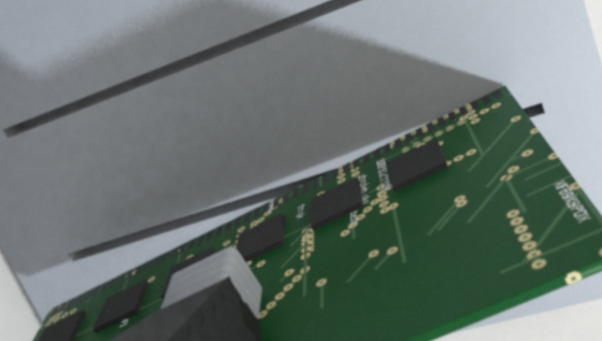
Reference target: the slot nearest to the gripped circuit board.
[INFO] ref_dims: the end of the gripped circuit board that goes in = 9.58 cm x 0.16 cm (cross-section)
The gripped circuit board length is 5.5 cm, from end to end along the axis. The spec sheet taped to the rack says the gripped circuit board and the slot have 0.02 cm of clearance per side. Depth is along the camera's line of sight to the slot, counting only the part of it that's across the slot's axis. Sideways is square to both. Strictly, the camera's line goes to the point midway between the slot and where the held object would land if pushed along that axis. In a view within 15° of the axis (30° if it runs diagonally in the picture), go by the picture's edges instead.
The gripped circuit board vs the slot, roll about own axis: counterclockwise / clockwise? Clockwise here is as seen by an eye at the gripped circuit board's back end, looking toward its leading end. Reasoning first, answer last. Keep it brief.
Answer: Across its leading end, its midline runs from (62, 306) to (493, 95)
Matched to the slot, that would run from (47, 285) to (504, 123)
So it's rolled about 7° counterclockwise
So: counterclockwise
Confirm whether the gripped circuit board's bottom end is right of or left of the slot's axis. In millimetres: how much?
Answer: 2.1 mm left
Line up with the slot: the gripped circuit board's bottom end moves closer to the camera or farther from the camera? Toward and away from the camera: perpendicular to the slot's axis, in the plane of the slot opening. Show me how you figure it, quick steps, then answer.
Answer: Leading end at (259, 210), slot at (281, 190)
Gap along the axis ≈ 4.7 mm
Pushed straight in, it lands at (264, 200)
Its miss has a component of 15.9 px farther from the camera
Scale that way ≈ 4.81 px/mm
Offset = 15.9 / 4.81 = 3.3 mm
So: closer
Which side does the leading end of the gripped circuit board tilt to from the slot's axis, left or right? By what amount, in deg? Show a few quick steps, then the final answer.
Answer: Leading end at (259, 210)
20 mm back along its center line: (250, 266)
If it were straight, that would be at (233, 260)
The difference has a component of 18.0 px right
At about 6.27 px/mm, that's 18.0 / 6.27 = 2.9 mm
Its back end leans asin(2.9 / 20) = 8° that way, so its leading end points left
So: 8 degrees left
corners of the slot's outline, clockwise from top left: (76, 251), (528, 106), (532, 117), (80, 259)
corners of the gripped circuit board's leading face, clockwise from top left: (60, 303), (491, 91), (494, 99), (64, 309)
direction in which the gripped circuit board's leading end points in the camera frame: [0.07, -0.41, 0.91]
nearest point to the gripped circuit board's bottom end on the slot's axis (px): (276, 200)
